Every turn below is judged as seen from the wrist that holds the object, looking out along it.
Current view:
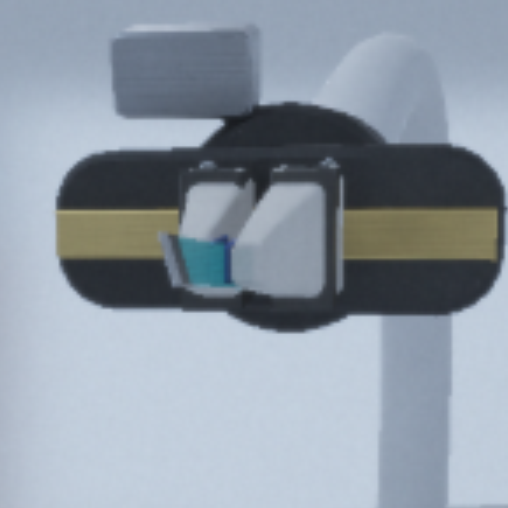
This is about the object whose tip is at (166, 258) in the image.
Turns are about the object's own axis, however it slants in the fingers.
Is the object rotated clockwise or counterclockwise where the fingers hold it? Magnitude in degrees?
Clockwise, 18°
